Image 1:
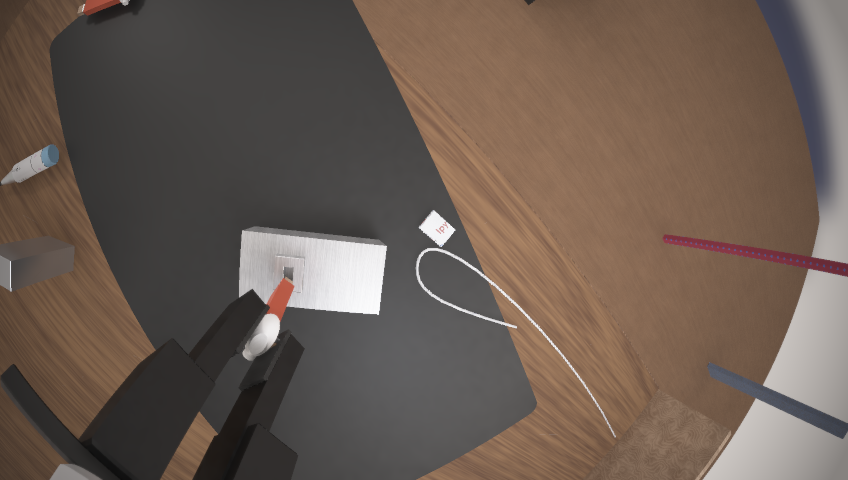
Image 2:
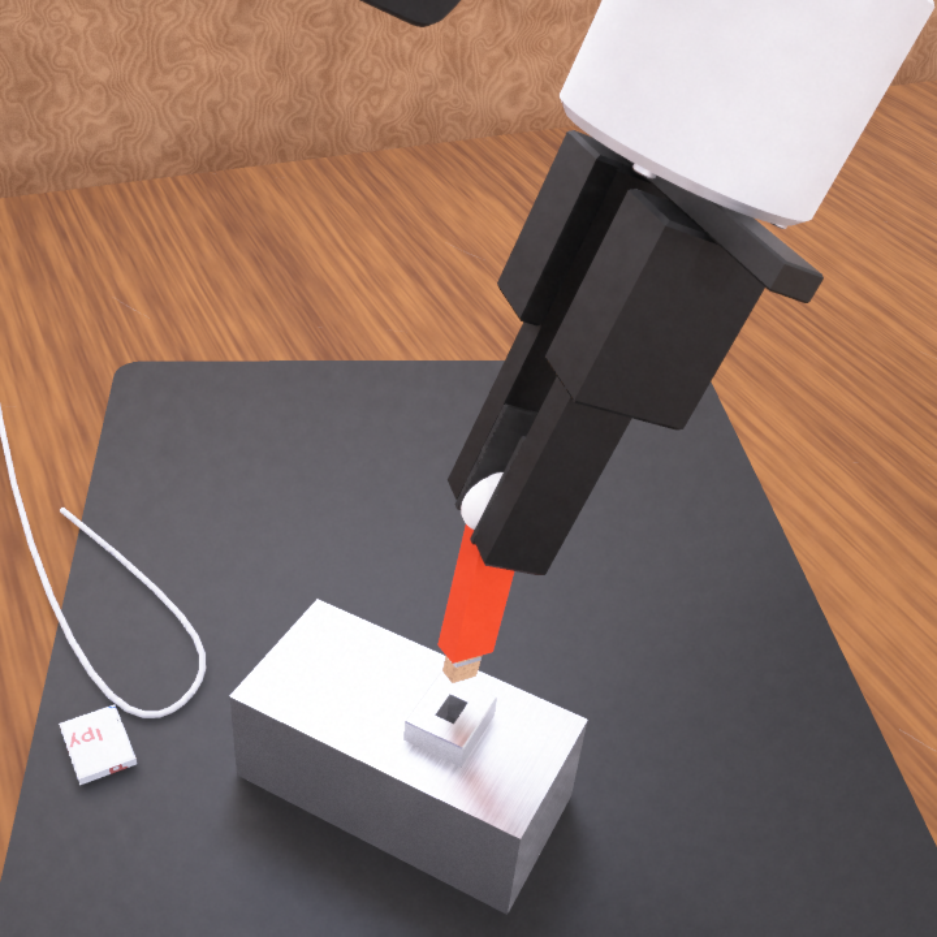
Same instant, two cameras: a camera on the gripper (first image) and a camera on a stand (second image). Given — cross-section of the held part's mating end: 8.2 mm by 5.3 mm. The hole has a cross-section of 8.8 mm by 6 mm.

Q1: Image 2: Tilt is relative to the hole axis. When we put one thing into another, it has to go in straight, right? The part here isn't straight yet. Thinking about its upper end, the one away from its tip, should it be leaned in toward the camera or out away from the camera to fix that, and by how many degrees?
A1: In toward the camera, 7 degrees.

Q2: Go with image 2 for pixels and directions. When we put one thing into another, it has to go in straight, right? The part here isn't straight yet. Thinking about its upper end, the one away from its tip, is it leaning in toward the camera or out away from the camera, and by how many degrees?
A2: Out away from the camera, 7 degrees.

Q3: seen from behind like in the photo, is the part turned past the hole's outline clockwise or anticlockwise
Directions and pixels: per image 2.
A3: clockwise

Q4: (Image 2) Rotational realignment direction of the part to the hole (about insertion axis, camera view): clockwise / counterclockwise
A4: counterclockwise

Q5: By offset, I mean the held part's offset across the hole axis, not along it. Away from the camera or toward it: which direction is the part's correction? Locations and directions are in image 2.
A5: Toward the camera.

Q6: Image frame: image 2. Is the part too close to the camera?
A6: No.

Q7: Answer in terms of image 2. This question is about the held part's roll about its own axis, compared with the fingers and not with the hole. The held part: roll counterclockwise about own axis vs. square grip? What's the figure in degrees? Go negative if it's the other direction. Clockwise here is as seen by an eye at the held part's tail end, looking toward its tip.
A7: 17
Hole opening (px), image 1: (288, 274)
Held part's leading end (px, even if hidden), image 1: (285, 284)
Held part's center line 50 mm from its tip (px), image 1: (265, 326)
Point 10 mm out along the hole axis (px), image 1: (286, 278)
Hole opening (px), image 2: (451, 708)
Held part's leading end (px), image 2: (459, 674)
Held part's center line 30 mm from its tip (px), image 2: (480, 589)
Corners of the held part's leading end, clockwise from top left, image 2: (442, 671), (465, 665), (475, 677), (452, 684)
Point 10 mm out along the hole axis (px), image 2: (453, 685)
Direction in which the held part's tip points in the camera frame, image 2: [-0.19, 0.83, 0.52]
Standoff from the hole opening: 11.0 mm
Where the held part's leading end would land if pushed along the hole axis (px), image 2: (456, 700)
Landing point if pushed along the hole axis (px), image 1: (288, 279)

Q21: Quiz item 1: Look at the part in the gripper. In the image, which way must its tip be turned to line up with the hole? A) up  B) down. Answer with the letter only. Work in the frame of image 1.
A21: B

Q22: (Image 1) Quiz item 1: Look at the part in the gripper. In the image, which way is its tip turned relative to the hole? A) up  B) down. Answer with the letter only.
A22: A
